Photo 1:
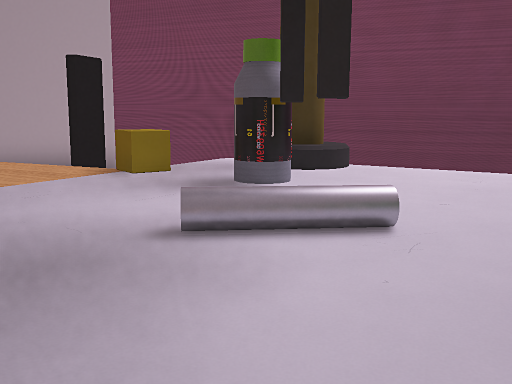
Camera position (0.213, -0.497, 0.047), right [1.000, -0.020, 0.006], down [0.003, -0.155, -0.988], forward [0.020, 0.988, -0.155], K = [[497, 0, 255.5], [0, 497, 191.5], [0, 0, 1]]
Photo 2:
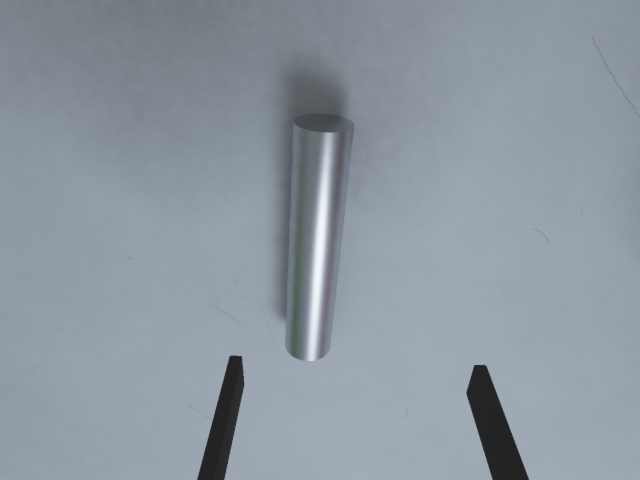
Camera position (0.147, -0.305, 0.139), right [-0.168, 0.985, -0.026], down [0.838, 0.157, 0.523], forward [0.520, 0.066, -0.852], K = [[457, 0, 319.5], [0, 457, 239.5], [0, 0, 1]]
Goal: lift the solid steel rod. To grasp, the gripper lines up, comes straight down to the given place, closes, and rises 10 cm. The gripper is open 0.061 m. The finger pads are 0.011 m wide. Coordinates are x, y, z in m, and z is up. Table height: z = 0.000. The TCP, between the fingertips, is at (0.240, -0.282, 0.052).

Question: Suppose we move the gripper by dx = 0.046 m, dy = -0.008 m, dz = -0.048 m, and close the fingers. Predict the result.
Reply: The fingers miss it, and close on air.
